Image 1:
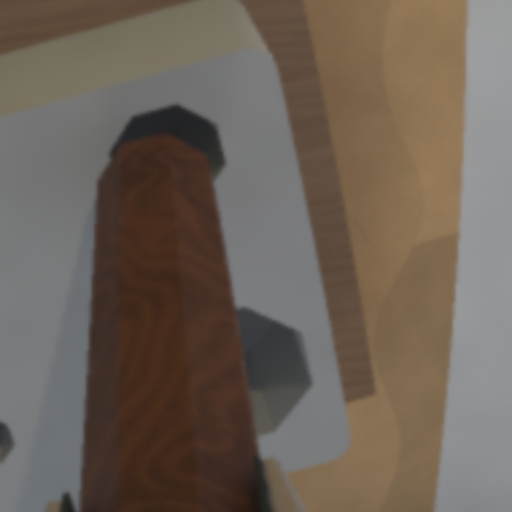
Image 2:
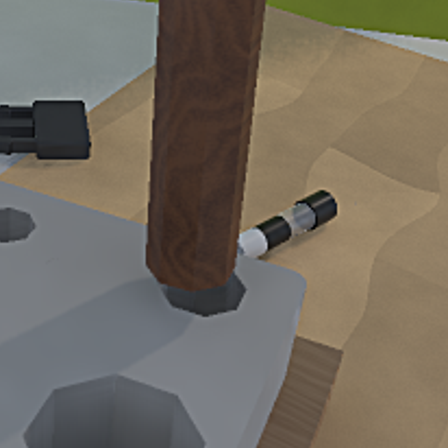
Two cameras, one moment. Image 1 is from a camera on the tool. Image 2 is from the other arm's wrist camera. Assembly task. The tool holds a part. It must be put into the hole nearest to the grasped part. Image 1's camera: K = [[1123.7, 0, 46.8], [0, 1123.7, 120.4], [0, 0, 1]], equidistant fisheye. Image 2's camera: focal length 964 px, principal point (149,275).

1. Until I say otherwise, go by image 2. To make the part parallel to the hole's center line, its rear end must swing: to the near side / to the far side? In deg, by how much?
near side, 5 degrees

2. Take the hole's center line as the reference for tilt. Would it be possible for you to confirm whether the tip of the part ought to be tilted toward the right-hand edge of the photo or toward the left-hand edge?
It ought to be tilted toward the left-hand edge.

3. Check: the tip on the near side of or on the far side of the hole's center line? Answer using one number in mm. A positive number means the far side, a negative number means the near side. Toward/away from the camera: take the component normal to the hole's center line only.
-1

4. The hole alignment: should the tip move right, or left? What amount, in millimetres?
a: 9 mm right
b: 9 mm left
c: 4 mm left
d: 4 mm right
d

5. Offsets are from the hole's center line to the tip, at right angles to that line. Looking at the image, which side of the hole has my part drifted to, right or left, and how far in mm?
Left, 4 mm
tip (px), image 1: (157,188)
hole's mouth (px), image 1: (167,158)
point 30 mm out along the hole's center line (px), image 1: (186,228)
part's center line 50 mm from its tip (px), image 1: (164,313)
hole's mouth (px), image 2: (202,286)
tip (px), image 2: (190,265)
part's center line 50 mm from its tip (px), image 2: (204,97)
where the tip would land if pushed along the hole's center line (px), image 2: (187,287)
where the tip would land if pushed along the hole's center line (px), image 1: (153,171)

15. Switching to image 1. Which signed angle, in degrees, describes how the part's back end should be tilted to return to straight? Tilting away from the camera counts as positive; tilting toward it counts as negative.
+4°
